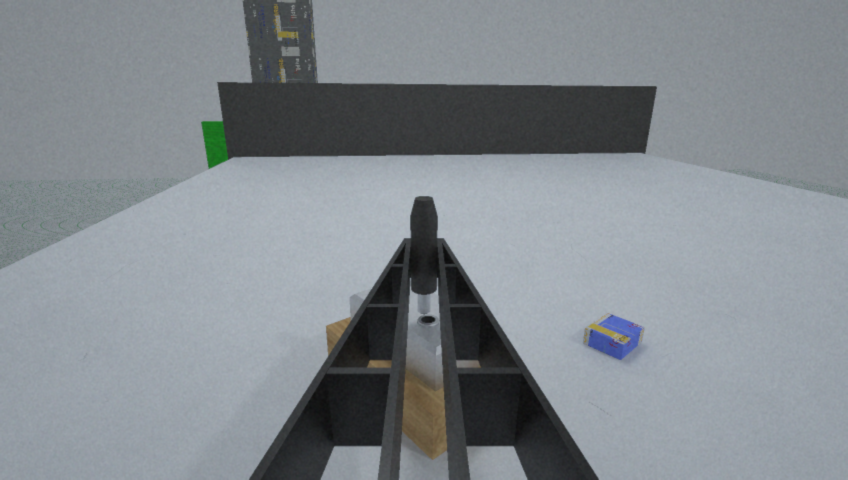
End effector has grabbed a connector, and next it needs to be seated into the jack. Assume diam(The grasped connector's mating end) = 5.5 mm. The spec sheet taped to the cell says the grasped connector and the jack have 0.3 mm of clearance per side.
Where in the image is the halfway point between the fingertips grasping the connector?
x=423, y=252
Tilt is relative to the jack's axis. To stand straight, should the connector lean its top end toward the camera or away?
away
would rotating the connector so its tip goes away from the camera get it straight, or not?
no
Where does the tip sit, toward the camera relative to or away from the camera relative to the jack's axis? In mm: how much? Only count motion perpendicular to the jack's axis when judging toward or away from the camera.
Away, 3.4 mm
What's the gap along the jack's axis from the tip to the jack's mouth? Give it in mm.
1.7 mm
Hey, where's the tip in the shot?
x=423, y=311
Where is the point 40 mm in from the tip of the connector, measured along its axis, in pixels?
x=423, y=221
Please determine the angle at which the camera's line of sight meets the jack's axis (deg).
60.3 deg
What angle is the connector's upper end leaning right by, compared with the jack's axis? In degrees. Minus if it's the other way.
-0.4
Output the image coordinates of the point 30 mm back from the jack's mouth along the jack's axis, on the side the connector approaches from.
x=429, y=251
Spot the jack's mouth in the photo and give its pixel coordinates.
x=428, y=319
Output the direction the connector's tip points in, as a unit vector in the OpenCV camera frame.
[0.00, 0.93, 0.37]
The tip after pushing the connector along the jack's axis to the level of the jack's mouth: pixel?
x=423, y=315
